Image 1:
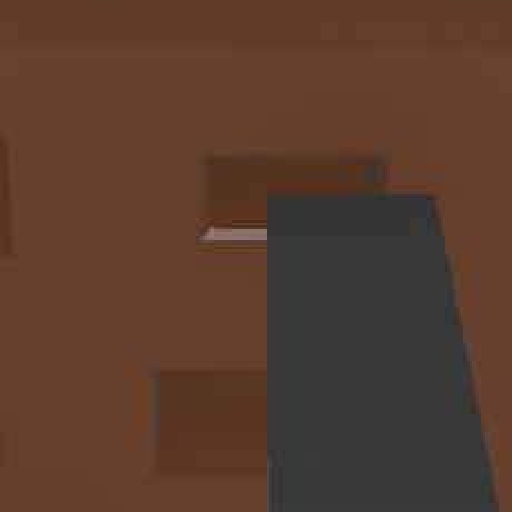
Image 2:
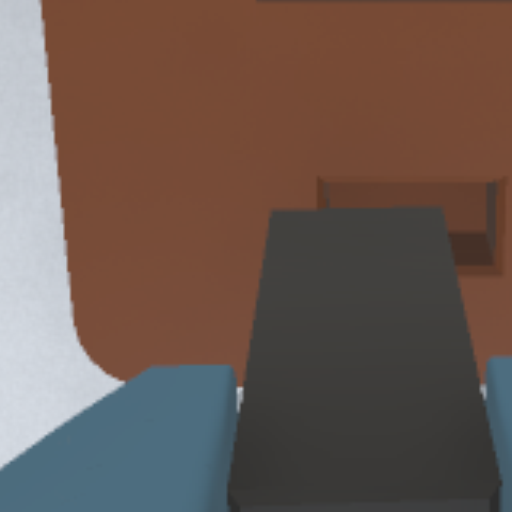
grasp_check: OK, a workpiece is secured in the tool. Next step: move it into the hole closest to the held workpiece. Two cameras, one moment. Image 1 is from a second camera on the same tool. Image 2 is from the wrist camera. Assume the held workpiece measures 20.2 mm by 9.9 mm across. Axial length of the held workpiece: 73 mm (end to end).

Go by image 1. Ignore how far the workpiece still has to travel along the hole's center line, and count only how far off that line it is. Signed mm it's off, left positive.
-6.6 mm
